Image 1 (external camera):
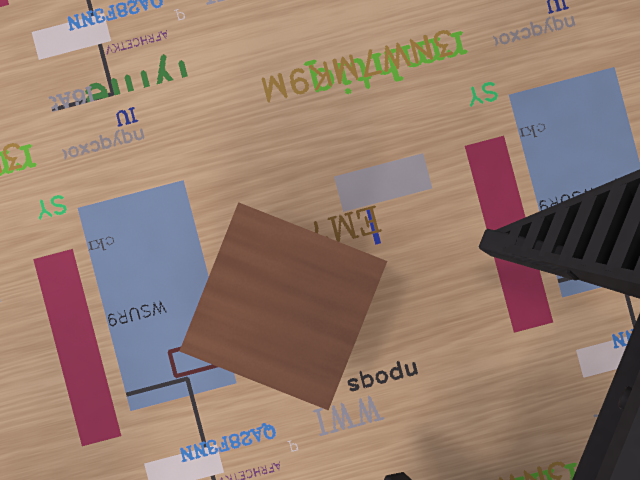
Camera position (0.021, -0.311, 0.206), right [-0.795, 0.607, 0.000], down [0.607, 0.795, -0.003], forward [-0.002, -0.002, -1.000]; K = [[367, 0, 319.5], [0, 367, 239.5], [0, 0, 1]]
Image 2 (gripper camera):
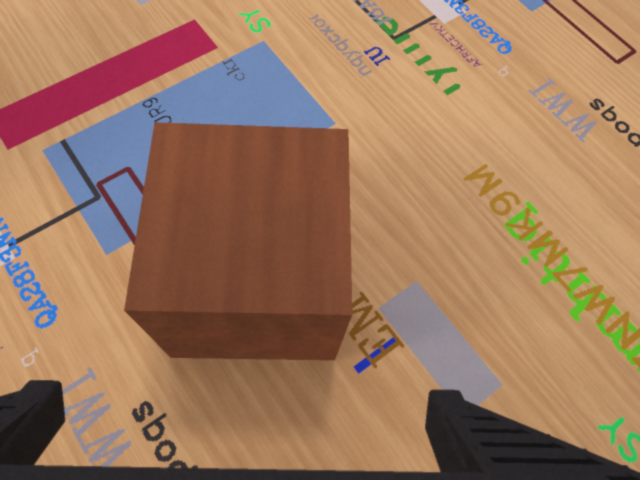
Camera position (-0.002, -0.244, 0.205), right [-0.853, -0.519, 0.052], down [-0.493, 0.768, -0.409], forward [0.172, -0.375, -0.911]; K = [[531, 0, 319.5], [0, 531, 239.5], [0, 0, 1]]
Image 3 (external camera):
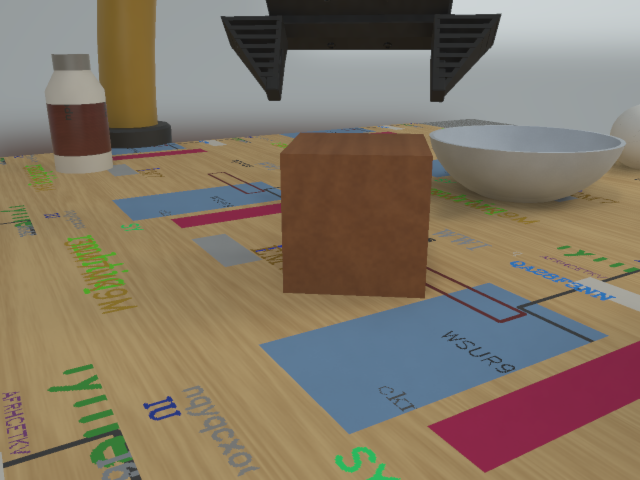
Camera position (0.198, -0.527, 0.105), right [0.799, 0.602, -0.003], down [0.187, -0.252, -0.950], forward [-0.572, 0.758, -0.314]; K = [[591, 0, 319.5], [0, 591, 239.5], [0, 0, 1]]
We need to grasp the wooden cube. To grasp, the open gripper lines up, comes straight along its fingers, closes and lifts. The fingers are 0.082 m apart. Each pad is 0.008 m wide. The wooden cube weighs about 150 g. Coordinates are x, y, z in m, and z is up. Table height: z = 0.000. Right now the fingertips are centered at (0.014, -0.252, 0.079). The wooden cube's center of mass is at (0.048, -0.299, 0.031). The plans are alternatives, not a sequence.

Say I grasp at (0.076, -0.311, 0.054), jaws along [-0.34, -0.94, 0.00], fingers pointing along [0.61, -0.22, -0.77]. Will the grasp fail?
Yes.

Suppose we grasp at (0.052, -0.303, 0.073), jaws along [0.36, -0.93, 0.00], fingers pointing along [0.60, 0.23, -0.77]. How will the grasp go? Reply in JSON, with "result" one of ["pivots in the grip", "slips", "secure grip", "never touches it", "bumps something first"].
{"result": "never touches it"}

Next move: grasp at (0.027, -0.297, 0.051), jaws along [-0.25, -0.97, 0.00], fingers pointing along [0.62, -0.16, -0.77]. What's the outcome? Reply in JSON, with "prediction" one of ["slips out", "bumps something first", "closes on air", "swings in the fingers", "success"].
{"prediction": "slips out"}

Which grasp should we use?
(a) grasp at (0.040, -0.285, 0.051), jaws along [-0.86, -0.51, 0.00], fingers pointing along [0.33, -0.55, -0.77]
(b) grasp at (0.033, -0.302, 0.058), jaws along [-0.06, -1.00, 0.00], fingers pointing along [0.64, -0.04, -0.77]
(a)

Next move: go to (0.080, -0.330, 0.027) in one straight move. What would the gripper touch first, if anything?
The wooden cube

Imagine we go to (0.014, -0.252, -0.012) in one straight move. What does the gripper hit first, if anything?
The table

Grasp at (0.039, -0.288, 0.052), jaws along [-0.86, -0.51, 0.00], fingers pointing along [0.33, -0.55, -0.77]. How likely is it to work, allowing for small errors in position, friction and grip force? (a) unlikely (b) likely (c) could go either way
b

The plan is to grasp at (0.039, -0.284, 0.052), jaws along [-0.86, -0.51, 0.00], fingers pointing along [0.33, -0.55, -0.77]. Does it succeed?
Yes

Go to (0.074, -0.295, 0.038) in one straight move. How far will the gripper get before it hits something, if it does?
About 0.043 m
